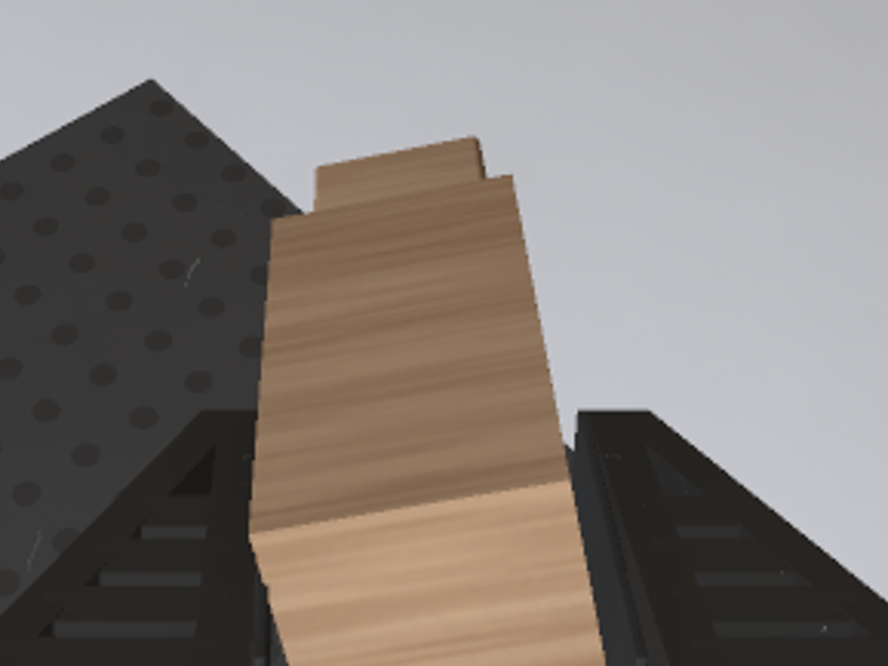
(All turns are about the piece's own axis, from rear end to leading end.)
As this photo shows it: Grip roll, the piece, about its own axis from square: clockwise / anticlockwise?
anticlockwise
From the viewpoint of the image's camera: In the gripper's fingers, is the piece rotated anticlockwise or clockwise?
anticlockwise
